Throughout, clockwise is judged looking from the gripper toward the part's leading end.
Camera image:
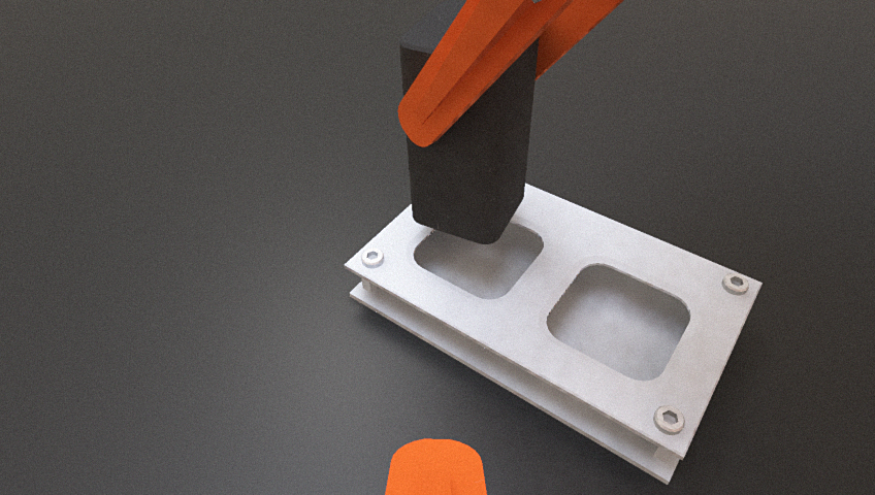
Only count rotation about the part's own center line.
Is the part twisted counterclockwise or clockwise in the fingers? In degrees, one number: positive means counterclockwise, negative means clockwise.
+19
